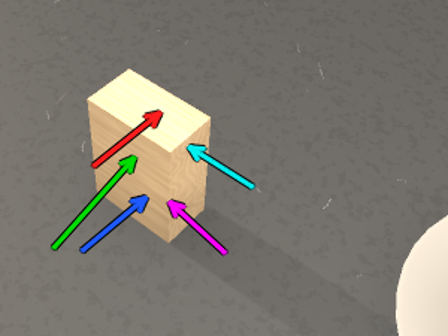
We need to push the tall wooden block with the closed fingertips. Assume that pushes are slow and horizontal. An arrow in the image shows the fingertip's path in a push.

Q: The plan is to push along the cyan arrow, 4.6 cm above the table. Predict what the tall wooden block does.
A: It slides, and turns counterclockwise by about 10° (seen from above).

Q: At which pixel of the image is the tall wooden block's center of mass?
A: (149, 157)

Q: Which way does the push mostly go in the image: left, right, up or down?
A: left
